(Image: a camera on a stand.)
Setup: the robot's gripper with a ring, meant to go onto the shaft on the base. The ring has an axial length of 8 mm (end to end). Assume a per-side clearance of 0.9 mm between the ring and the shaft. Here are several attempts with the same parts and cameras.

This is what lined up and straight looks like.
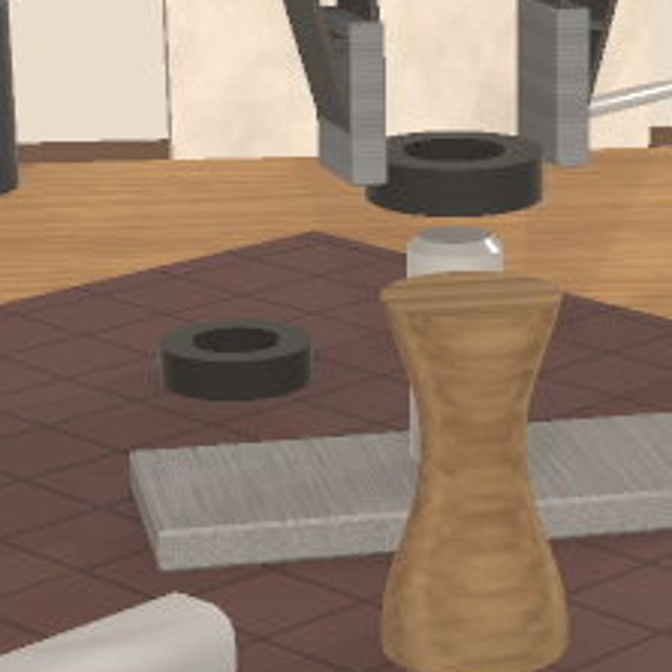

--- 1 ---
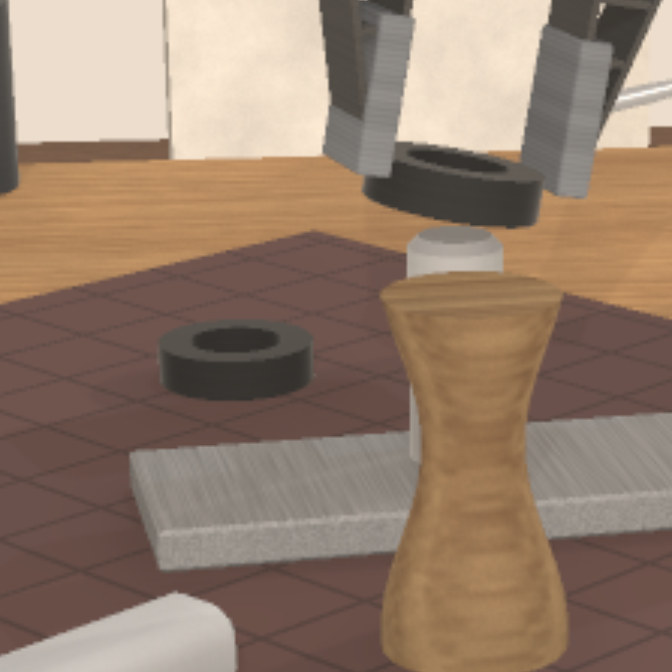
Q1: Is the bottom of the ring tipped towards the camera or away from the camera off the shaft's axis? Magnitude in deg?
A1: Towards, 4°
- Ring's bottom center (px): (449, 207)

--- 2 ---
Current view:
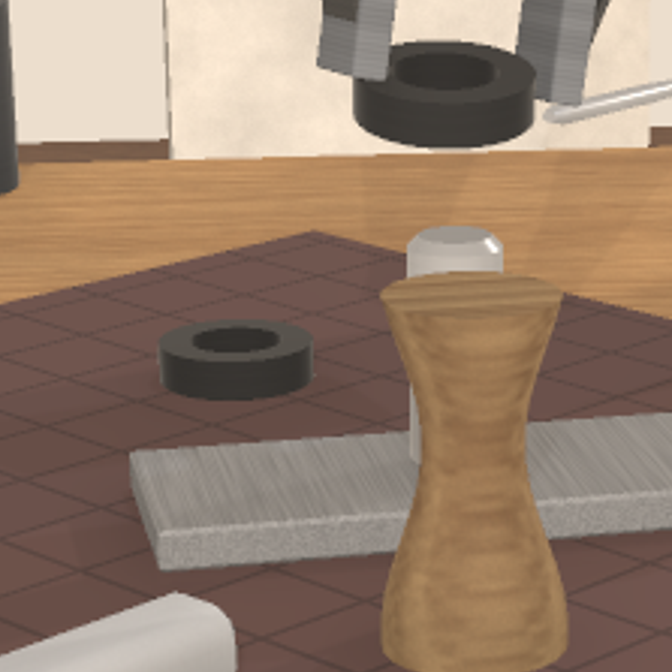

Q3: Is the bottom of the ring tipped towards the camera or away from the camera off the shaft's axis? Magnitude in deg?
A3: Away, 9°
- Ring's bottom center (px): (444, 116)

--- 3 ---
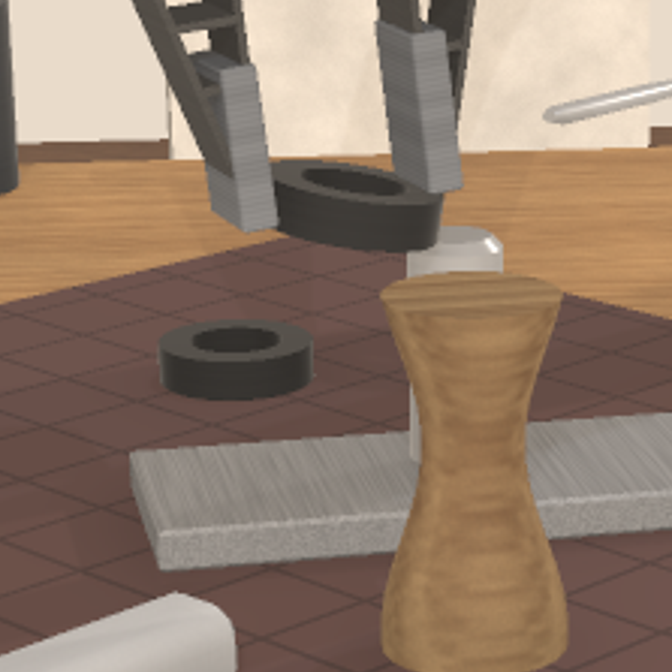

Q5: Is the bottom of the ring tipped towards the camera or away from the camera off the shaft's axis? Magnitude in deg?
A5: Towards, 2°
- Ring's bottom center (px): (347, 229)

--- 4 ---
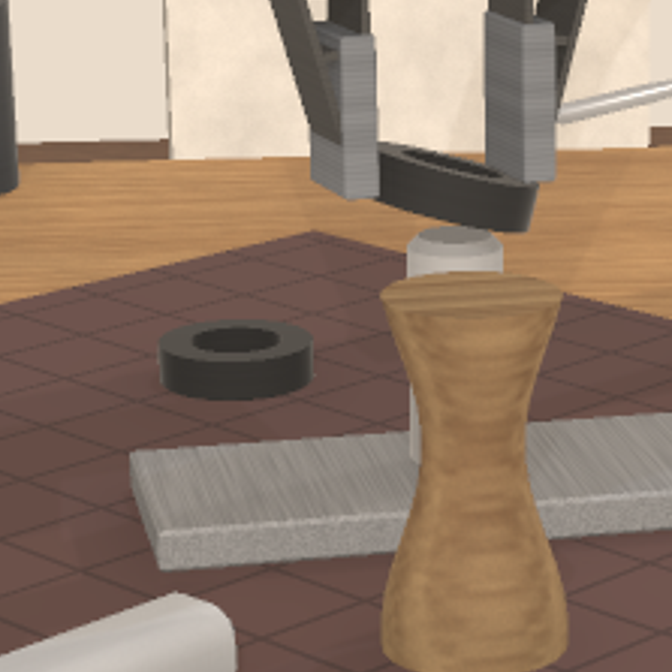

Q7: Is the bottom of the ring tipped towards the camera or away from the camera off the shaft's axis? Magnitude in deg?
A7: Towards, 7°
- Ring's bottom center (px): (441, 210)

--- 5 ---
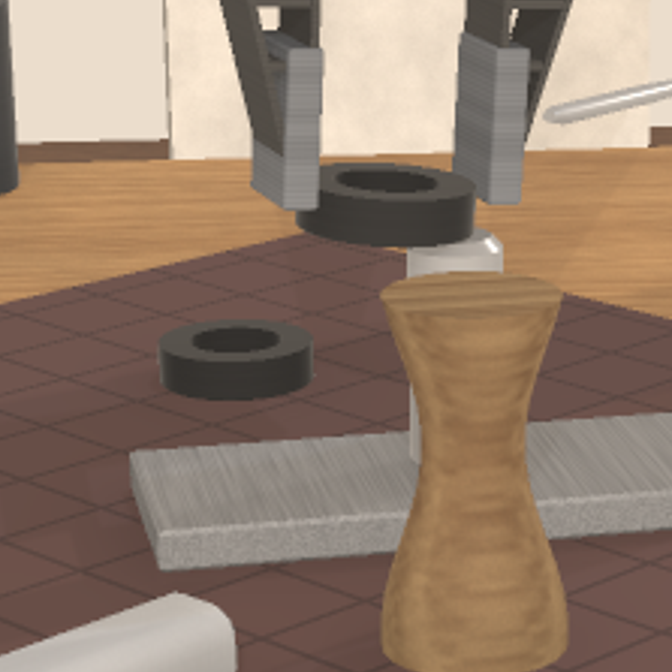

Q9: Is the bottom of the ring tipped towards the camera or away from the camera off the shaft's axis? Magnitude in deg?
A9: Towards, 1°
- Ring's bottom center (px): (384, 227)

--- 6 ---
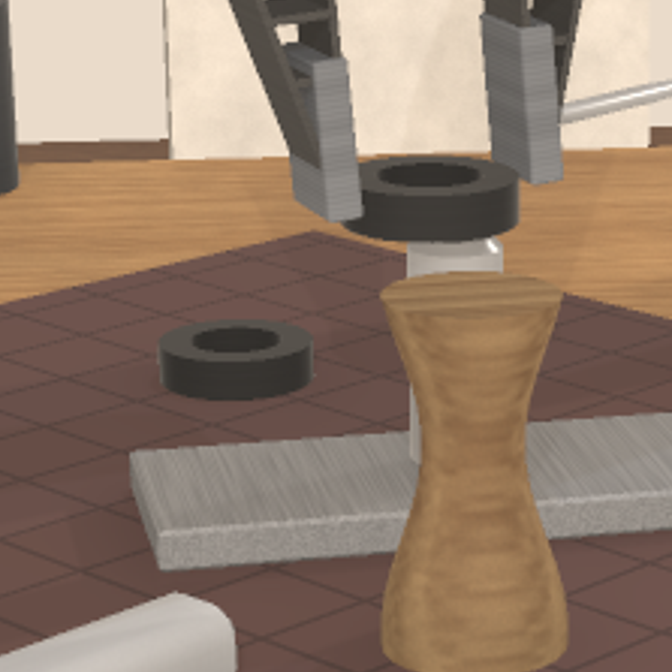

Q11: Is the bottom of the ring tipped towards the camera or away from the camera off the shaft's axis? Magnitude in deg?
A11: 0°
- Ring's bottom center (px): (430, 221)

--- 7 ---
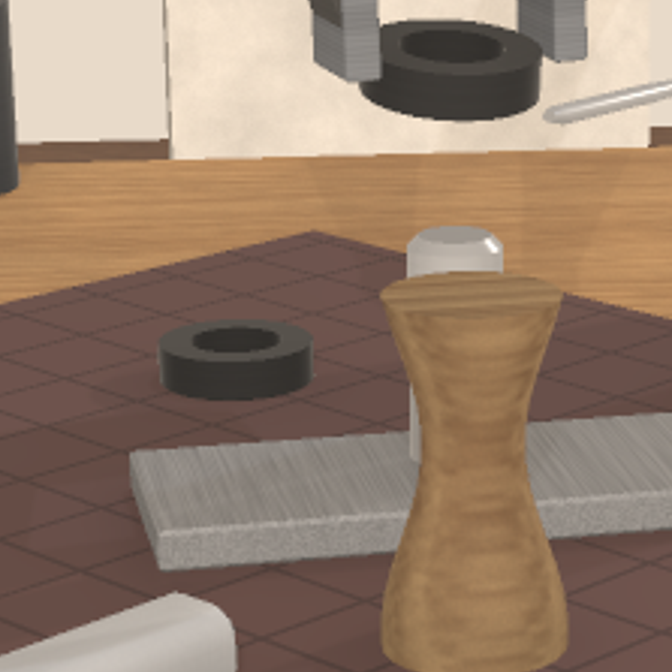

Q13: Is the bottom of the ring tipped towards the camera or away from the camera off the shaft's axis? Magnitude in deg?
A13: Away, 7°
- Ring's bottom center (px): (449, 92)
